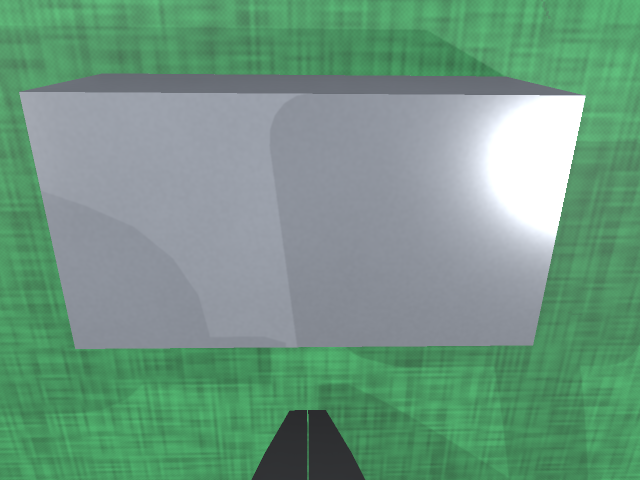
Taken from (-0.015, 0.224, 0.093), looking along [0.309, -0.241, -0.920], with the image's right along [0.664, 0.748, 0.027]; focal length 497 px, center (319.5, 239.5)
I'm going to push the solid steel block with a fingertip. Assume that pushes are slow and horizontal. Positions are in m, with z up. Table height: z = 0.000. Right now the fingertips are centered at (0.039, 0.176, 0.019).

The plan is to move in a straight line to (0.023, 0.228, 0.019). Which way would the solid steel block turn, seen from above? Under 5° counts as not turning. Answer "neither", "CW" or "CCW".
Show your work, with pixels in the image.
The push goes from (307, 432) to (485, 204).
In the image, it goes mostly up.
The center of mass is at (306, 202). Projected to the push's height, it's at (306, 212).
The push's line passes right of the center of mass.
Pushing up, right of the center of mass, turns it counterclockwise.
Answer: CCW

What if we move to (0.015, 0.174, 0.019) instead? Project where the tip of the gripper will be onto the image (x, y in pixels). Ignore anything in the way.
(214, 364)
